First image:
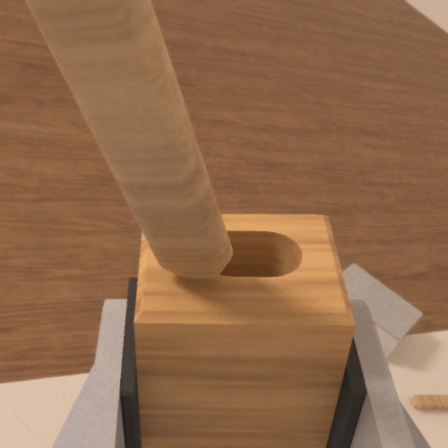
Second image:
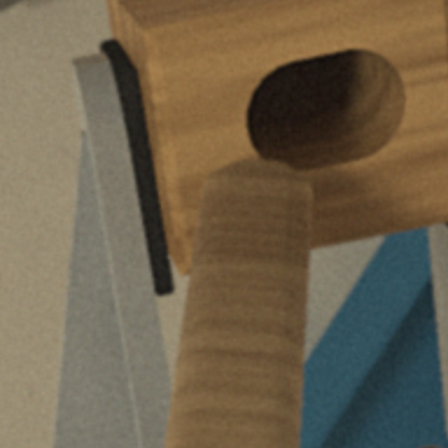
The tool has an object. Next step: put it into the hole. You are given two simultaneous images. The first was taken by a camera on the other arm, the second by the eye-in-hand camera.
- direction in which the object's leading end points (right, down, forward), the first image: [0.25, 0.53, 0.81]
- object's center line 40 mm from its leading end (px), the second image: [236, 396]
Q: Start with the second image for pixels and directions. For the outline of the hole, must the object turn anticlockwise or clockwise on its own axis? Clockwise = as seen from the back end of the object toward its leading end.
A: anticlockwise
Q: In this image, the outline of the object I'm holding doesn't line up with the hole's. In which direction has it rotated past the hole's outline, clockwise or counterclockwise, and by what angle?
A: Clockwise, 11.6°.
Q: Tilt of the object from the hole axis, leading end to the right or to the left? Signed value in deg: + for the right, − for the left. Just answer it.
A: 10.8
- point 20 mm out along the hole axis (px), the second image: [367, 146]
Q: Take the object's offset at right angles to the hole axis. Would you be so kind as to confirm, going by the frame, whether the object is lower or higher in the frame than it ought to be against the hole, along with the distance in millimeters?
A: Lower, 6.5 mm
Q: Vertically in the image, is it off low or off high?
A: Low
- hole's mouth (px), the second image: [325, 111]
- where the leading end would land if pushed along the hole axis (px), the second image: [257, 174]
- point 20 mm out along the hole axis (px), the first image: [259, 144]
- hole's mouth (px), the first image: [249, 253]
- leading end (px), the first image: [200, 268]
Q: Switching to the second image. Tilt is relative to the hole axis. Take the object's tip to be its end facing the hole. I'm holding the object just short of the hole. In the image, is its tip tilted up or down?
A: Up
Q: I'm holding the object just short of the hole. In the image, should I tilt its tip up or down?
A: Down
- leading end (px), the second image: [258, 176]
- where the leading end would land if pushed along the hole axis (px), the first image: [199, 273]
